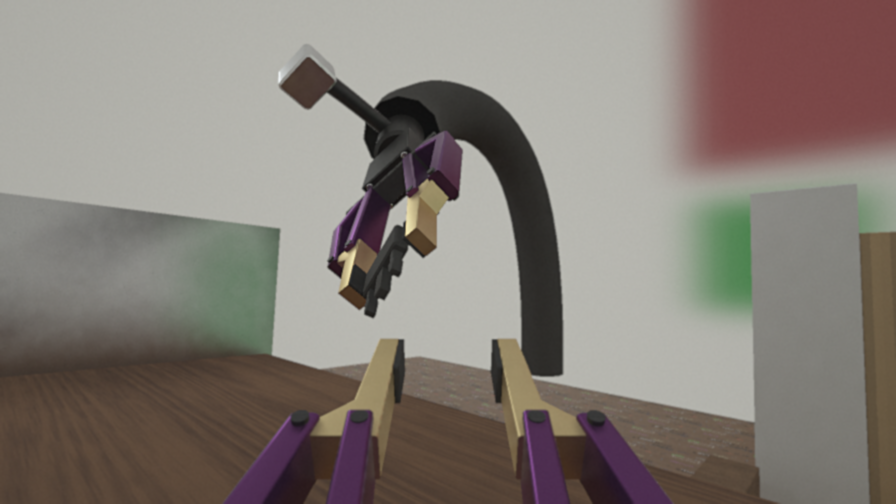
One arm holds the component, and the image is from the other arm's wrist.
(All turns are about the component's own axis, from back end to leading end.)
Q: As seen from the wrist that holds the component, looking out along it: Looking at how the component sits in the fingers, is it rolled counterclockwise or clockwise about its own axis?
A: clockwise
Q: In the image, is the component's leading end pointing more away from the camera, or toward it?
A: toward
